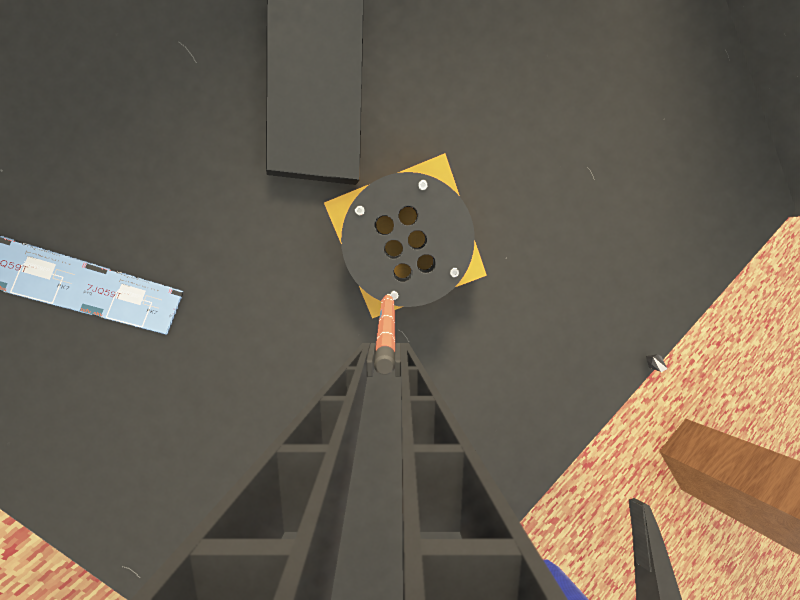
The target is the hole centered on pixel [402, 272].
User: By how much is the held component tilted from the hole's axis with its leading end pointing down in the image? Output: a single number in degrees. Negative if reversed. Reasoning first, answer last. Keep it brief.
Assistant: Leading end at (388, 294)
50 mm back along its center line: (387, 314)
If it were straight, that would be at (385, 312)
The difference has a component of 2.2 px down in the image
At about 1.66 px/mm, that's 2.2 / 1.66 = 1.3 mm
Its rear end leans asin(1.3 / 50) = 1° that way, so its leading end points up in the image
=> -1
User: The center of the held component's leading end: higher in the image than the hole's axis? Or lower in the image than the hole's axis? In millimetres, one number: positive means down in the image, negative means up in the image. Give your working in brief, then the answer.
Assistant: Leading end at (388, 294), hole at (402, 272)
Gap along the axis ≈ 10.3 mm
Pushed straight in, it lands at (388, 291)
Its miss has a component of 18.7 px down in the image
Scale that way ≈ 1.31 px/mm
Offset = 18.7 / 1.31 = 14.3 mm
=> 14.3
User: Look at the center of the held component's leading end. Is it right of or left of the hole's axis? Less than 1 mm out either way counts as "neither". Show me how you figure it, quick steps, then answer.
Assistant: Leading end at (388, 294), hole at (402, 272)
Gap along the axis ≈ 10.3 mm
Pushed straight in, it lands at (388, 291)
Its miss has a component of 14.1 px left
Scale that way ≈ 1.33 px/mm
Offset = 14.1 / 1.33 = 10.6 mm
=> left
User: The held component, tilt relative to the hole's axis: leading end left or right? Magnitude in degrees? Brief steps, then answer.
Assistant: Leading end at (388, 294)
50 mm back along its center line: (387, 314)
If it were straight, that would be at (385, 312)
The difference has a component of 1.7 px right
At about 1.71 px/mm, that's 1.7 / 1.71 = 1.0 mm
Its rear end leans asin(1.0 / 50) = 1° that way, so its leading end points left
=> 1° left
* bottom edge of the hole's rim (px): (402, 282)
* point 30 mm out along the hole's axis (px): (403, 279)
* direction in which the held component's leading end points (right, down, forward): [-0.02, -0.23, 0.97]
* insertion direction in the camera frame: [0.00, -0.20, 0.98]
